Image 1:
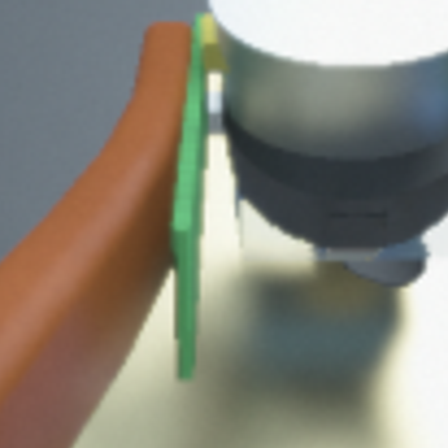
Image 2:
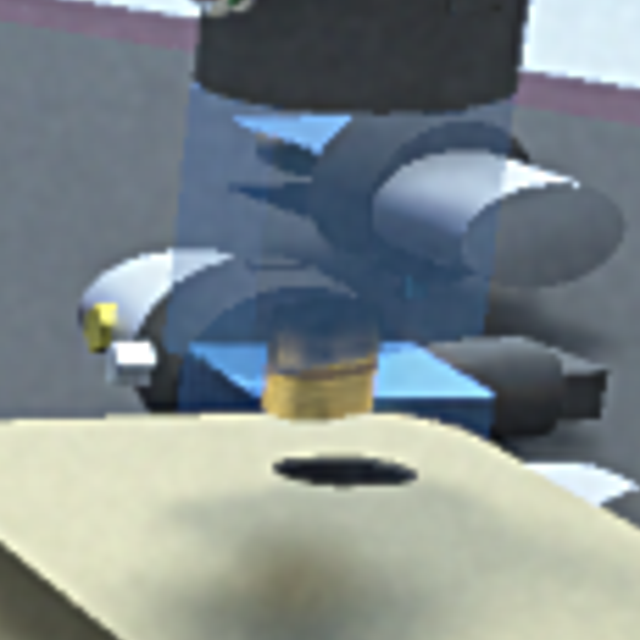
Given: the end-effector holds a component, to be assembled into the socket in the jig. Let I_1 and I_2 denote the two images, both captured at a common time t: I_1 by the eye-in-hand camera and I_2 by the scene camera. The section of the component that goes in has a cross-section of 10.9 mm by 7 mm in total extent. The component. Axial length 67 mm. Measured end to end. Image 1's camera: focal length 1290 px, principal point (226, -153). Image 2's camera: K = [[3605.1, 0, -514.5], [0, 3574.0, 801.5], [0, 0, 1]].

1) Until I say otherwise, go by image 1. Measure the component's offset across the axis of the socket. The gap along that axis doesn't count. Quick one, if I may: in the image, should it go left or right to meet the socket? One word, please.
right
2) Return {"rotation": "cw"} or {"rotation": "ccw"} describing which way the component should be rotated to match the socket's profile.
{"rotation": "cw"}
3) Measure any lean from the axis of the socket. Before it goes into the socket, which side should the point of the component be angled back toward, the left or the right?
It should be angled back toward the left.
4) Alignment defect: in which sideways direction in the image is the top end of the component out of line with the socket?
Left
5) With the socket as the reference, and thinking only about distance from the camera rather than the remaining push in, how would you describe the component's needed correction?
Further from the camera
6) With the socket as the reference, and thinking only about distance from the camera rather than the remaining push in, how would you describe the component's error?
Closer to the camera than the target
